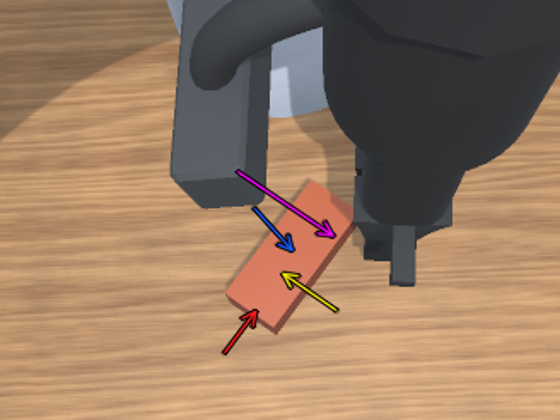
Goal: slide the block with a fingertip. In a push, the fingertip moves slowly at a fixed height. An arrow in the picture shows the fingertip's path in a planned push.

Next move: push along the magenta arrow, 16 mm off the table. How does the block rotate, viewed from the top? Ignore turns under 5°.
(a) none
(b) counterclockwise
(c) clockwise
c
